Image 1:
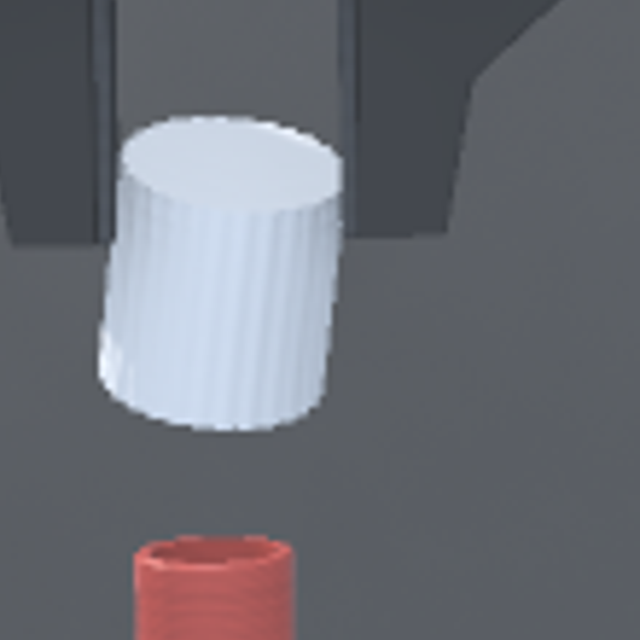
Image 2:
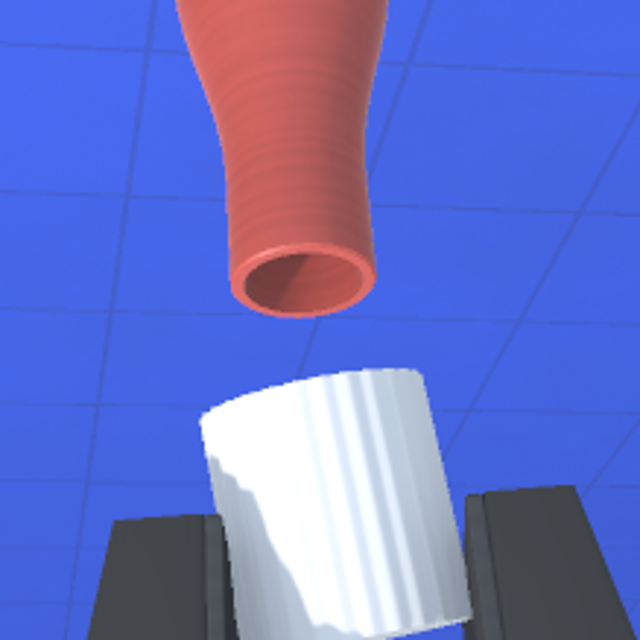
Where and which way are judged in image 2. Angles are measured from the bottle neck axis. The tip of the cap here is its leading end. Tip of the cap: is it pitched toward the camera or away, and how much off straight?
Toward, 16°
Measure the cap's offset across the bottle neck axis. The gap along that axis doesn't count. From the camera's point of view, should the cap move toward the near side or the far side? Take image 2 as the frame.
Toward the far side.
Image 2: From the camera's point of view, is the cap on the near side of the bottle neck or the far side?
The near side.
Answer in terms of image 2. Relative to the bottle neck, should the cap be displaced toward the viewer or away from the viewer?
Away from the viewer
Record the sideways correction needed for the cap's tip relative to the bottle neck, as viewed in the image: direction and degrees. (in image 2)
Right, 7°
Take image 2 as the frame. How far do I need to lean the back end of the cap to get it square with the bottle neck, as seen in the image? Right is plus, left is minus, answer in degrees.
-7°
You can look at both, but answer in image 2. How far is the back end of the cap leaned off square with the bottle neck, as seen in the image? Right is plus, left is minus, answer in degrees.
7°
